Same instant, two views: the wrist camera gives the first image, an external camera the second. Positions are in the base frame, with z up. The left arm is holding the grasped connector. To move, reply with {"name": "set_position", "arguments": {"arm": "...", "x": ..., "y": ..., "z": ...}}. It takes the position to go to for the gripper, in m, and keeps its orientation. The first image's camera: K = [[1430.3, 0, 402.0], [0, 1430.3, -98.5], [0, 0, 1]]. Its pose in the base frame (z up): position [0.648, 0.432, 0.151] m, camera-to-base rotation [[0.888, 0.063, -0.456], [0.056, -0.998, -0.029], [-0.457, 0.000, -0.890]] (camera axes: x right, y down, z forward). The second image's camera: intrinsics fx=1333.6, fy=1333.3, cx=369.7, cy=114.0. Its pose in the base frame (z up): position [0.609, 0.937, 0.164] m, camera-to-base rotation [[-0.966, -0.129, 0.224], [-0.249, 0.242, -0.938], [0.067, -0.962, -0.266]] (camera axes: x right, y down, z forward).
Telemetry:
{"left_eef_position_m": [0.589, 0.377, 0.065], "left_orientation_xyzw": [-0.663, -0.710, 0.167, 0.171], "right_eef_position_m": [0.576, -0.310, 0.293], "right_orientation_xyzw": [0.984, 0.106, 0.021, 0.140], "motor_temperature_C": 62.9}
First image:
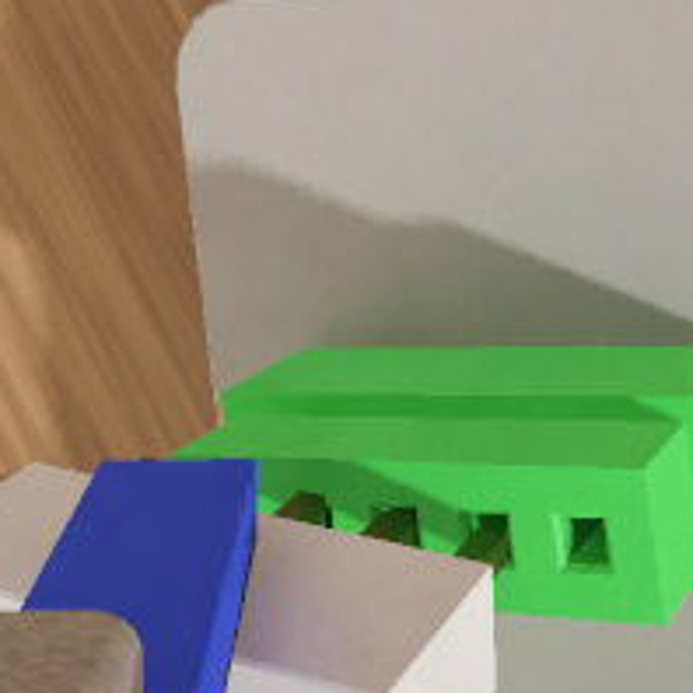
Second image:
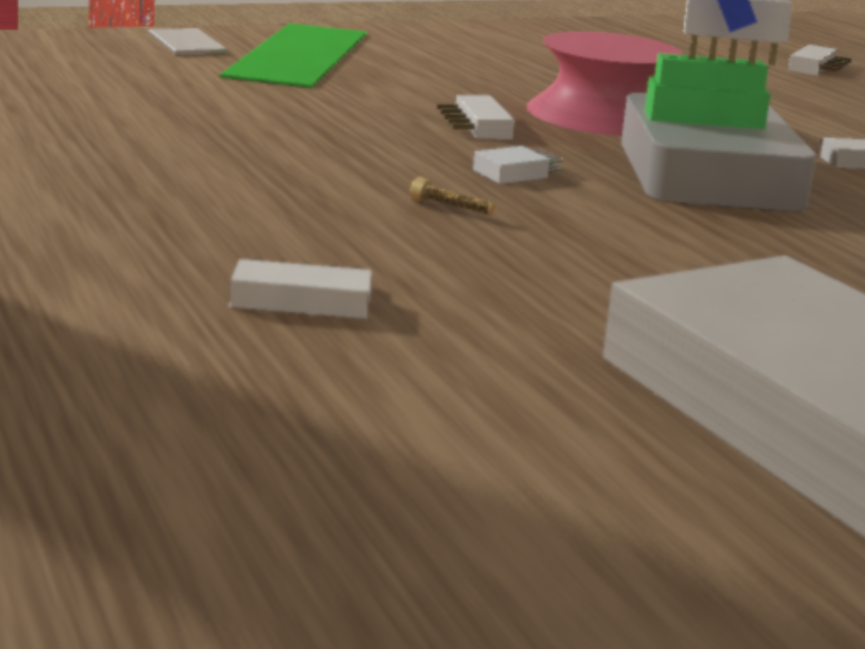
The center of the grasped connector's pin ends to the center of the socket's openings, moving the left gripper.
{"name": "set_position", "arguments": {"arm": "left", "x": 0.597, "y": 0.377, "z": 0.065}}

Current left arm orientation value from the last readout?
[-0.663, -0.710, 0.167, 0.171]

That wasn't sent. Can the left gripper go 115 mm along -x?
{"name": "set_position", "arguments": {"arm": "left", "x": 0.474, "y": 0.377, "z": 0.065}}
